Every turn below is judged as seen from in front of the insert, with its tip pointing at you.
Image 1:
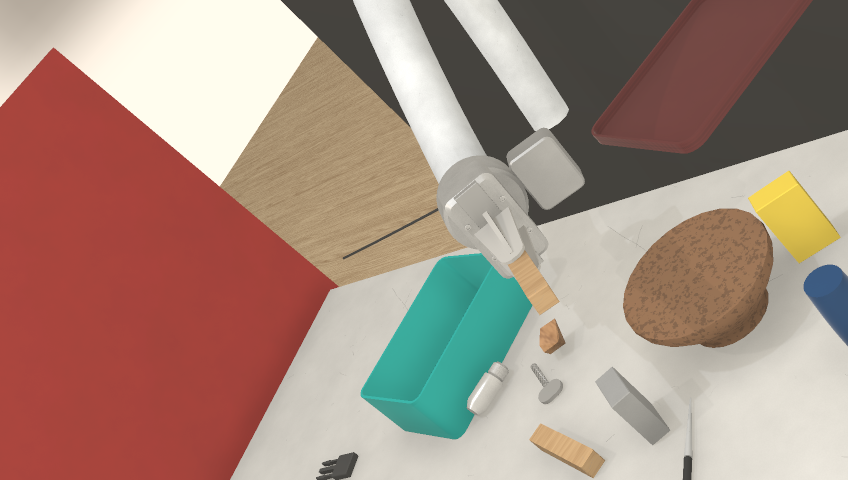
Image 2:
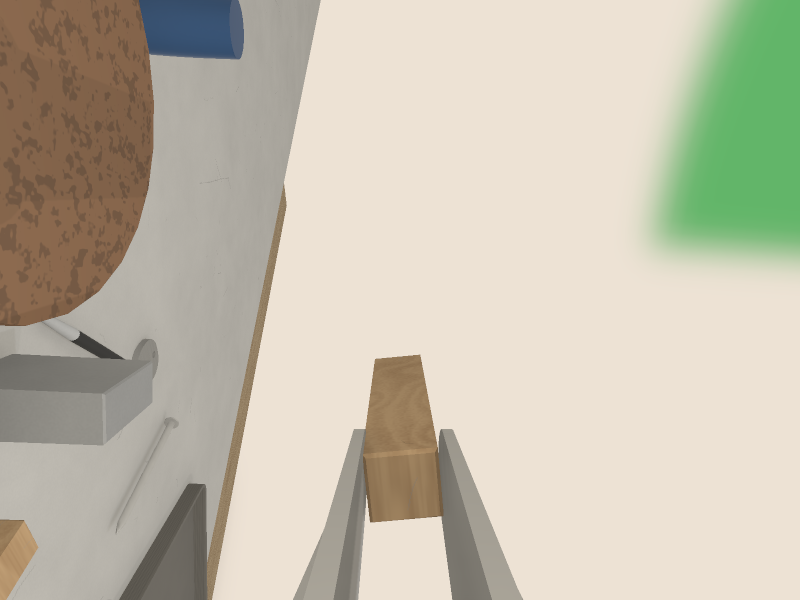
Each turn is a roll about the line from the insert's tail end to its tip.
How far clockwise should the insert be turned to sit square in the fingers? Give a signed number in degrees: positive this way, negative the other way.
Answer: -6

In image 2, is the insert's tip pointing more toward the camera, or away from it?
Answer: away

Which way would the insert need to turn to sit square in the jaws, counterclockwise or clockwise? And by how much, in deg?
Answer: 6° counterclockwise
